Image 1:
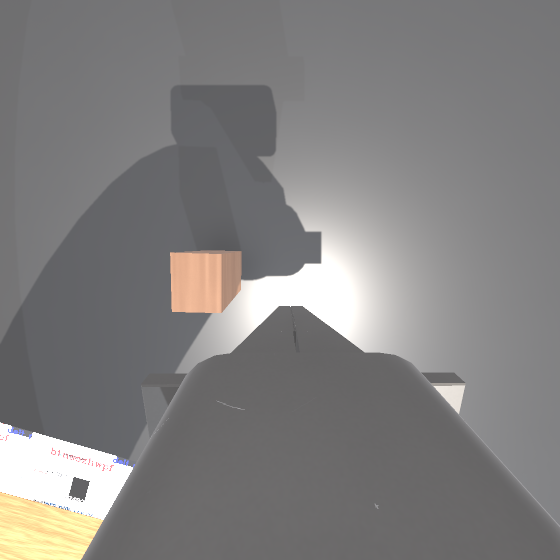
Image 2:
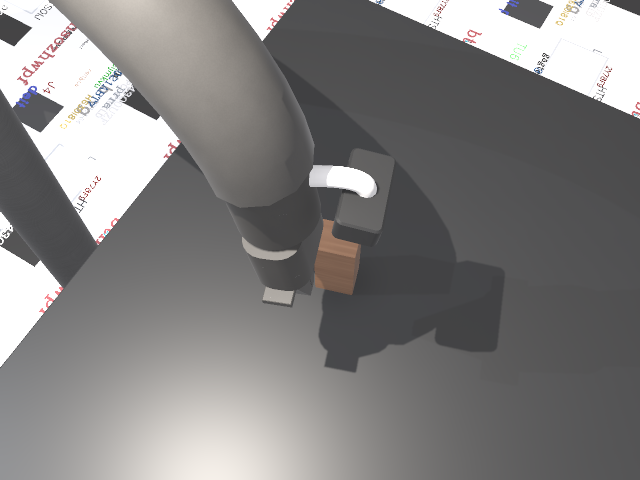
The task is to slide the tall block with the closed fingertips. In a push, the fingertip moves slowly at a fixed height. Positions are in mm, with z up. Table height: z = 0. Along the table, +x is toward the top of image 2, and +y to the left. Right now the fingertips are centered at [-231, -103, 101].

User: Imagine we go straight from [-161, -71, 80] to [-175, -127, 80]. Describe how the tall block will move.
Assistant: It starts to tip over.
